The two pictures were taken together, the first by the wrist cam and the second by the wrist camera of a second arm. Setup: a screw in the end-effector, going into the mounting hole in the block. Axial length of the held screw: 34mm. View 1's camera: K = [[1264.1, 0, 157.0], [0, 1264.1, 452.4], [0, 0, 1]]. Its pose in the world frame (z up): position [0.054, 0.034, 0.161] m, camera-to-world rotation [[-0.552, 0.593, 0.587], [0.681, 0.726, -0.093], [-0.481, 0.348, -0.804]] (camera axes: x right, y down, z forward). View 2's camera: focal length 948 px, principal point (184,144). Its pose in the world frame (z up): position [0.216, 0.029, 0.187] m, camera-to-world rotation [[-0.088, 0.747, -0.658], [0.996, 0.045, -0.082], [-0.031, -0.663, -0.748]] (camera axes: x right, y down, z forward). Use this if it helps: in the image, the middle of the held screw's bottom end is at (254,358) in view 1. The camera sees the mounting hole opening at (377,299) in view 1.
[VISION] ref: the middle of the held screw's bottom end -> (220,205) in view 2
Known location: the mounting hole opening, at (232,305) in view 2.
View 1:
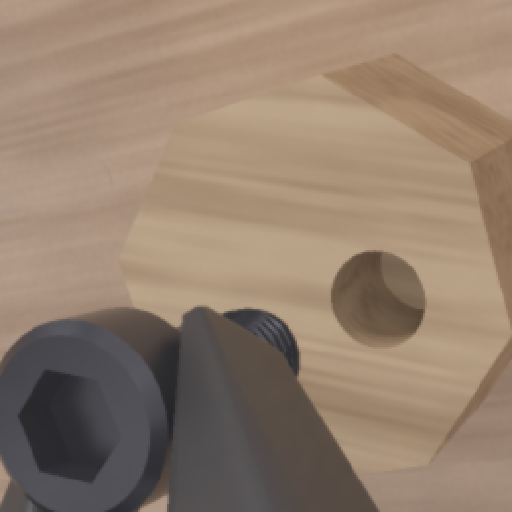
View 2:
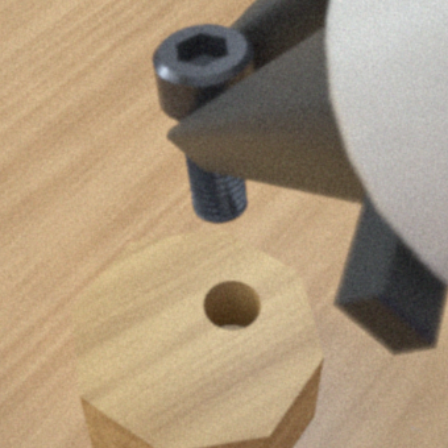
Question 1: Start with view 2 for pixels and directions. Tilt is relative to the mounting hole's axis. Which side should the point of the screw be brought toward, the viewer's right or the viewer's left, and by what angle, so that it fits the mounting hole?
The viewer's left, 5°

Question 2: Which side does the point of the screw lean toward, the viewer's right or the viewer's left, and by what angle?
The viewer's right, 5°

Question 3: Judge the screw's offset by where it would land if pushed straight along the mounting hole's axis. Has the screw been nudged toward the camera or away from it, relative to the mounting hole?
Away from it

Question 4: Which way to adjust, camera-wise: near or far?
Near.

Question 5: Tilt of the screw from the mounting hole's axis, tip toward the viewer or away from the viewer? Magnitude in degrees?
7° toward

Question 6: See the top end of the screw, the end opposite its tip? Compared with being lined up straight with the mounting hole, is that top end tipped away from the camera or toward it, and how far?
Away from the camera, 7 degrees.

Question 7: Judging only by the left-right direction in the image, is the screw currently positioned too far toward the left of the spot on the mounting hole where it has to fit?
Yes
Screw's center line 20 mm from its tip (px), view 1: (156,394)
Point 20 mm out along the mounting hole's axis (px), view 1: (311,348)
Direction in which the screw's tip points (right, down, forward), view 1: [0.47, -0.21, 0.86]
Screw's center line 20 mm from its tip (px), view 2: (209,117)
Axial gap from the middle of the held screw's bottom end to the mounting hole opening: 31 mm
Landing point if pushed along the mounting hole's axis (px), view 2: (220,300)
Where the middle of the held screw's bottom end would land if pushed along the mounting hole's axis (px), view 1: (367,280)
